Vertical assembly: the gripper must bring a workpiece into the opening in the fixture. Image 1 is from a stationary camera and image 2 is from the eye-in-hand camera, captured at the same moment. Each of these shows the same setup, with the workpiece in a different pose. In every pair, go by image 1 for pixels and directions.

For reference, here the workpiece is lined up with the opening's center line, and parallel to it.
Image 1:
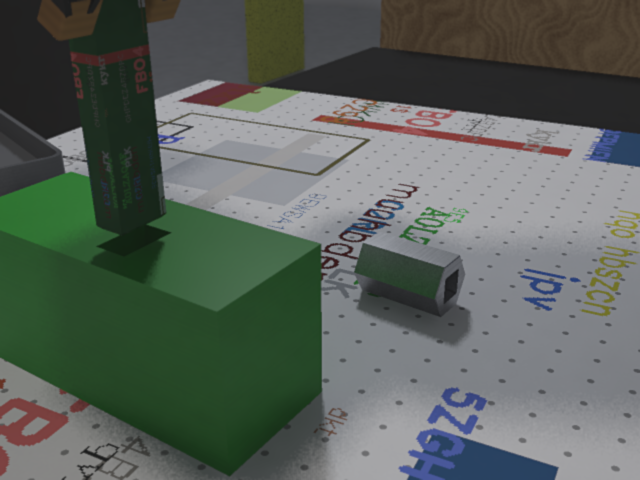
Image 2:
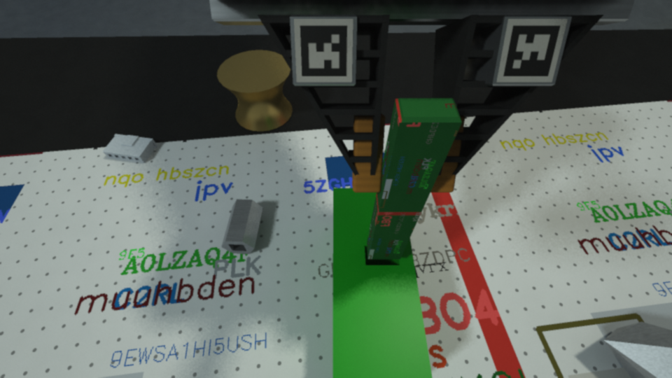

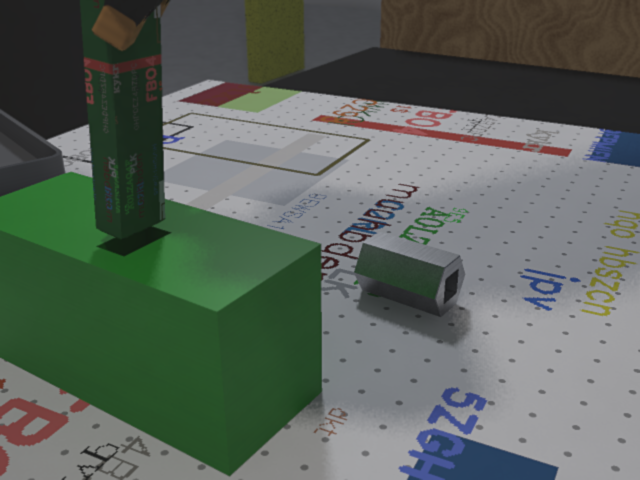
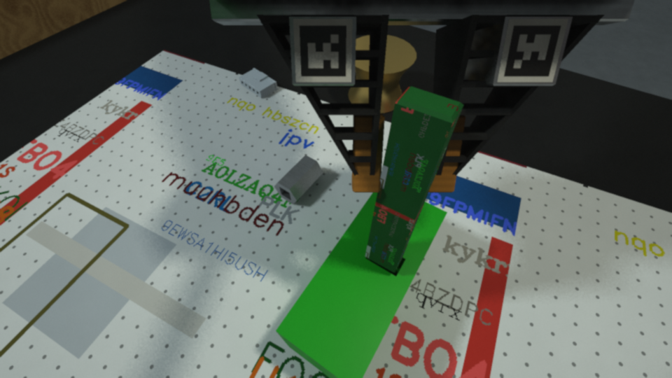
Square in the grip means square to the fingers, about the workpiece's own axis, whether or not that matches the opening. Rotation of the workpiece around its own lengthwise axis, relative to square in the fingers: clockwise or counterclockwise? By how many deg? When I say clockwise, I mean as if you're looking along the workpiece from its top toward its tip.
Clockwise, 32°

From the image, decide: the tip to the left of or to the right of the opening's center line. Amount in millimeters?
0 mm

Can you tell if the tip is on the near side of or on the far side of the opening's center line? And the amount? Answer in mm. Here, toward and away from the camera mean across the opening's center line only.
Far side, 2 mm

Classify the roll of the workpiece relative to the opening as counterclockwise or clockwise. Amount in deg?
Counterclockwise, 1°

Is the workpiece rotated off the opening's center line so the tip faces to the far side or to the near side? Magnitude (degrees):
Far side, 2°

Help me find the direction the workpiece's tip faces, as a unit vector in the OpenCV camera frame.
[-0.07, 0.89, 0.45]

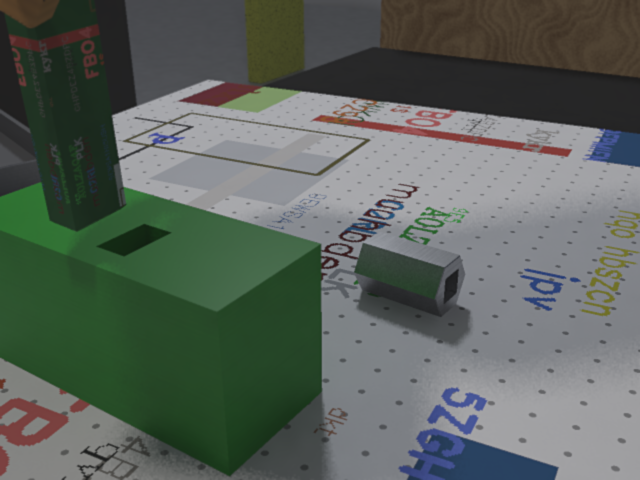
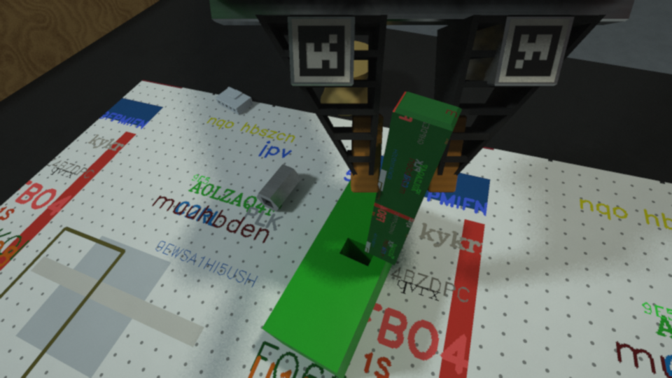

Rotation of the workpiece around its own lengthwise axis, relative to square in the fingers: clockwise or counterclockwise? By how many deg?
Clockwise, 28°

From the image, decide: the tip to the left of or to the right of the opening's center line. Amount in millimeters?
Left, 10 mm

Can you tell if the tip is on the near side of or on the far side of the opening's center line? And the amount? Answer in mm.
Near side, 9 mm

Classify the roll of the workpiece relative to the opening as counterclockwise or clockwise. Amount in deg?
0°

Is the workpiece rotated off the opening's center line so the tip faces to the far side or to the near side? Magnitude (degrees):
Far side, 4°

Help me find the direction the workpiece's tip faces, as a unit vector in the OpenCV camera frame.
[0.01, 0.86, 0.50]

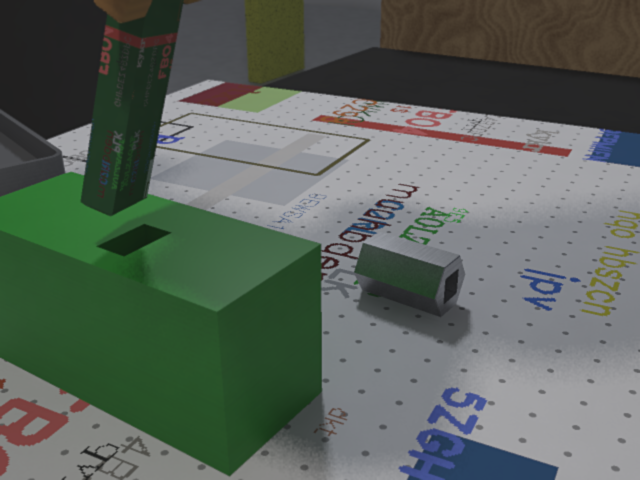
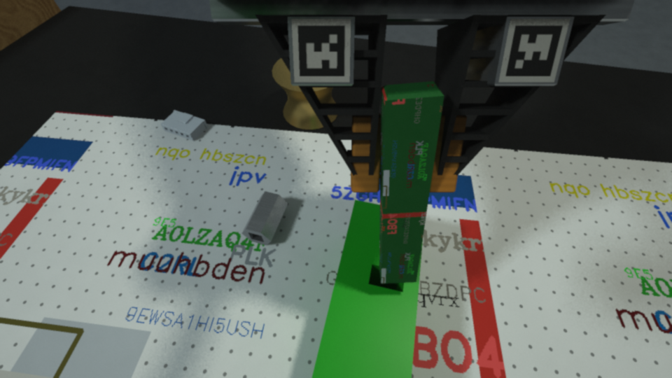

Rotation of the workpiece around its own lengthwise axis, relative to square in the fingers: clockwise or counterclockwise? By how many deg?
Clockwise, 1°

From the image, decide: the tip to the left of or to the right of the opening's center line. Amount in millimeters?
Left, 4 mm

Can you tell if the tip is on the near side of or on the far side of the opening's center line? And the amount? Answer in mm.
Near side, 1 mm

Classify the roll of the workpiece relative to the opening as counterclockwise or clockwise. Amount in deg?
Counterclockwise, 14°

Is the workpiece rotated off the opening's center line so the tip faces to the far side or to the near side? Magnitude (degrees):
Far side, 5°

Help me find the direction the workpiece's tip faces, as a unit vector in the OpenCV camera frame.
[-0.26, 0.87, 0.42]

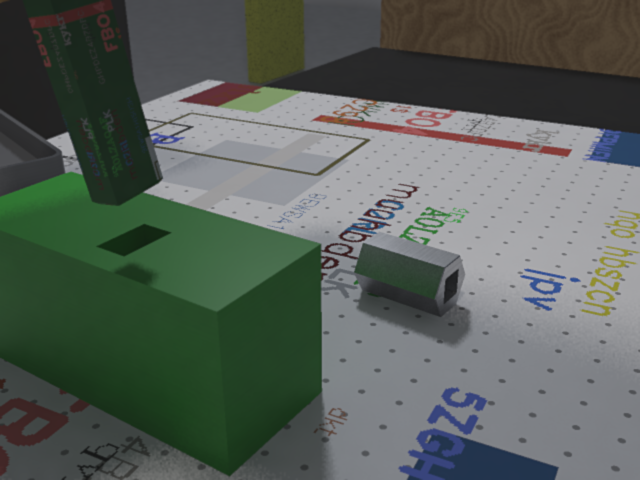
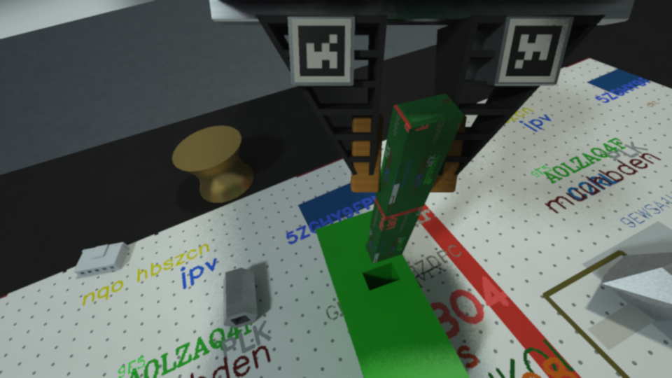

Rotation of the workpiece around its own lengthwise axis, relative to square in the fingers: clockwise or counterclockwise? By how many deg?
Counterclockwise, 19°

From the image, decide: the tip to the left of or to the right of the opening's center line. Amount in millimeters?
0 mm

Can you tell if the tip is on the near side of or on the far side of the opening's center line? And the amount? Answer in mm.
Near side, 6 mm

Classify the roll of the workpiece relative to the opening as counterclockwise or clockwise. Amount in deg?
Counterclockwise, 1°

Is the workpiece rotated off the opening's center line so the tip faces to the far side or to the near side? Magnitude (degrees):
Near side, 3°

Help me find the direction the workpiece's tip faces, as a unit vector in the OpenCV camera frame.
[0.19, 0.89, 0.42]
